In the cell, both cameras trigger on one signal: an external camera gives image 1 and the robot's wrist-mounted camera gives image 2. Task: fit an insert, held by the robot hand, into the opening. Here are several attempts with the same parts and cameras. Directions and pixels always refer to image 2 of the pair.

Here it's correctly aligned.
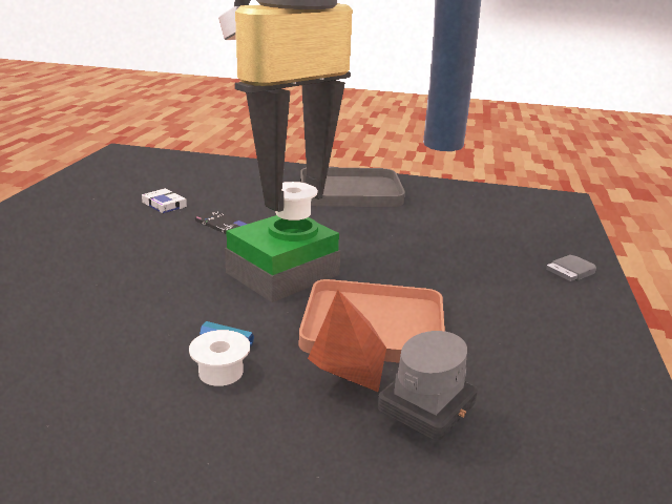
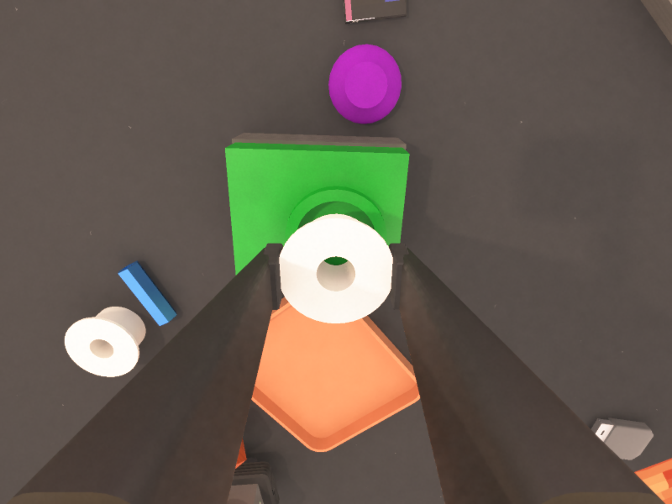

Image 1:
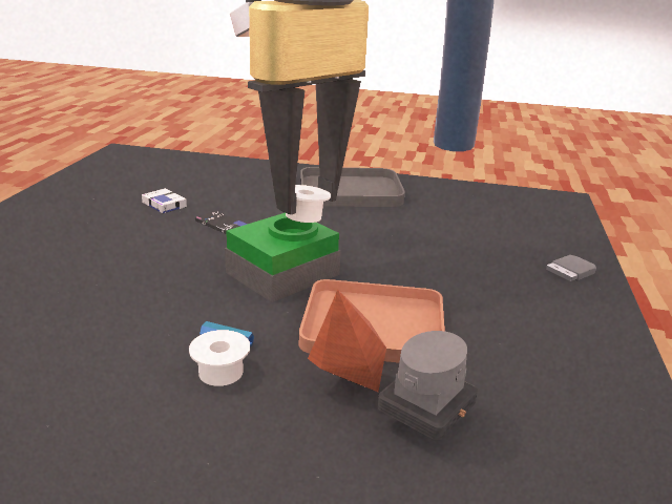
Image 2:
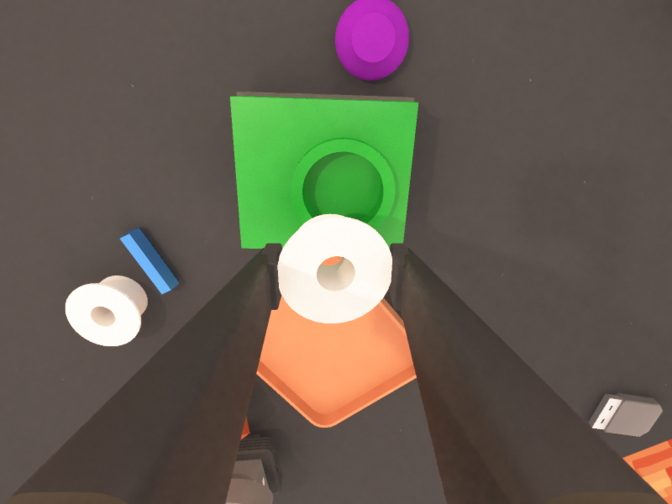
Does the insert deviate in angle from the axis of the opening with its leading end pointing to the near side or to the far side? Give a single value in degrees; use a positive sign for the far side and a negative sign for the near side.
0
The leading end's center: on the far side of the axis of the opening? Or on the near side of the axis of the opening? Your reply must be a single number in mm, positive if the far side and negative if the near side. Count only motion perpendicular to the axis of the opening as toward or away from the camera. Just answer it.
22
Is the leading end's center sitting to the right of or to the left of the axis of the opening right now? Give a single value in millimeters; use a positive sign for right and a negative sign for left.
-7
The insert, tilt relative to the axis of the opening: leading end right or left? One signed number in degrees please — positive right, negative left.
-7
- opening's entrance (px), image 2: (342, 193)
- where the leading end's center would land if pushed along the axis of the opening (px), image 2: (329, 235)

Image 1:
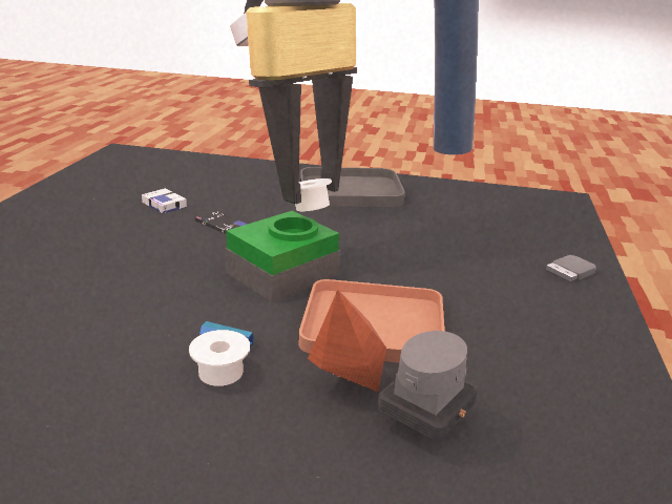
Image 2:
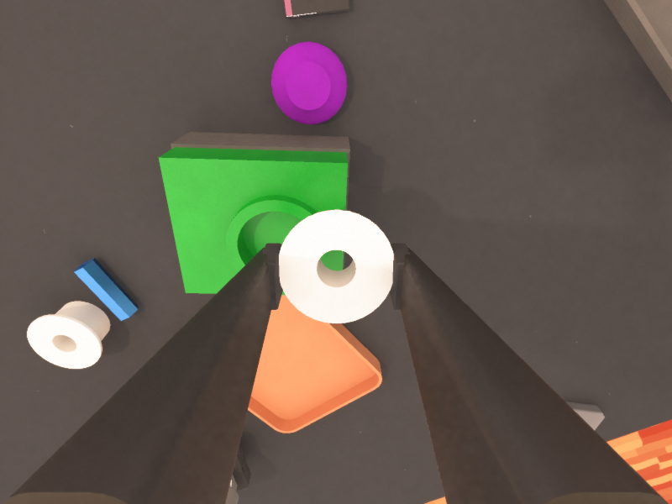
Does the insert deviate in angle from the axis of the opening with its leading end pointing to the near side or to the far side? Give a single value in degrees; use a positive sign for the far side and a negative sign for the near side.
16
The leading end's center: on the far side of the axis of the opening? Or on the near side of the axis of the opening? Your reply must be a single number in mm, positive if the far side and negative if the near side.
-7
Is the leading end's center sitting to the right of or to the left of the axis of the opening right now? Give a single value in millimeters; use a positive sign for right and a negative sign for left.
29
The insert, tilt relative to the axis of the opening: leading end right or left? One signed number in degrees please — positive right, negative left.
3
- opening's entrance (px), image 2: (277, 248)
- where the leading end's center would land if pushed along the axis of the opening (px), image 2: (336, 243)

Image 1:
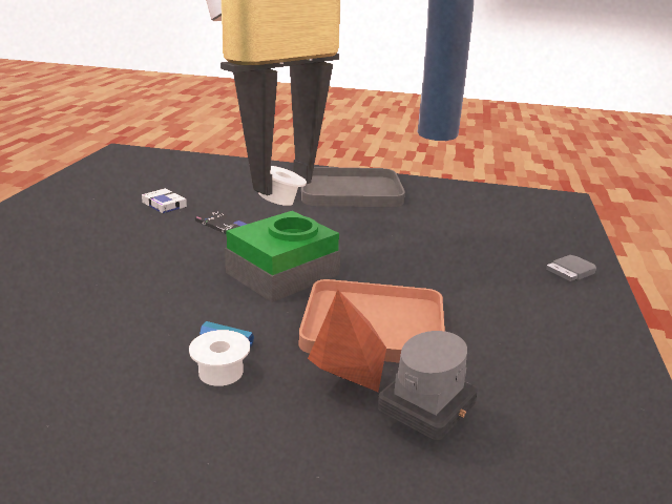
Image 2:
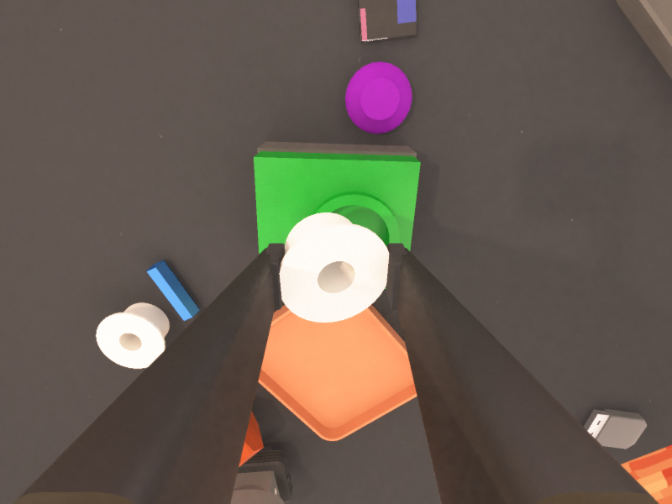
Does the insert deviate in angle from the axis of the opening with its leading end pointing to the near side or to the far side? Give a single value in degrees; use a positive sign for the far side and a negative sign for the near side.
-9
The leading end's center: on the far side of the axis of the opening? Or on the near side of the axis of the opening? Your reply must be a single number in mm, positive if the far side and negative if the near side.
-9
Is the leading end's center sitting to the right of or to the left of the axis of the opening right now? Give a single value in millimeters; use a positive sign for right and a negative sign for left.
-15
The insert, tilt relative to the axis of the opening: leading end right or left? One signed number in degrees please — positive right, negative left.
-15
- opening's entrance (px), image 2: (353, 240)
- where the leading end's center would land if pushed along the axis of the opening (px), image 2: (324, 225)

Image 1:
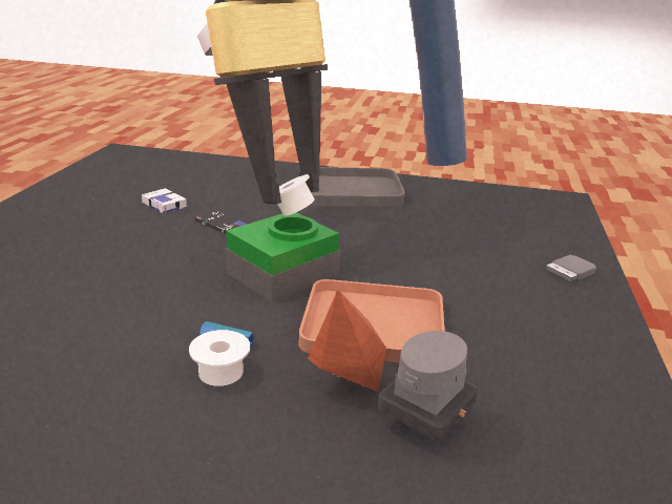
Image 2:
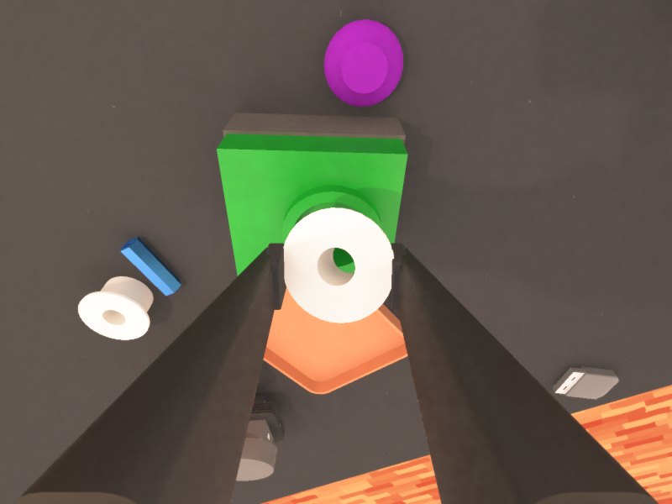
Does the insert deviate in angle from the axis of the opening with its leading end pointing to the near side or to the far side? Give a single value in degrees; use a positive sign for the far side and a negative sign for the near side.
27
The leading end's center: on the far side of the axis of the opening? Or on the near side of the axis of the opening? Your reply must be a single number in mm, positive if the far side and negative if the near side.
0
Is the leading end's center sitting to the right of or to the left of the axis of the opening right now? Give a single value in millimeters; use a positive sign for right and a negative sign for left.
8
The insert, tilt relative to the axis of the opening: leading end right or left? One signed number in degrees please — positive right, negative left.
14
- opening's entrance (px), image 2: (332, 236)
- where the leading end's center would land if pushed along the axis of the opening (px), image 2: (348, 235)
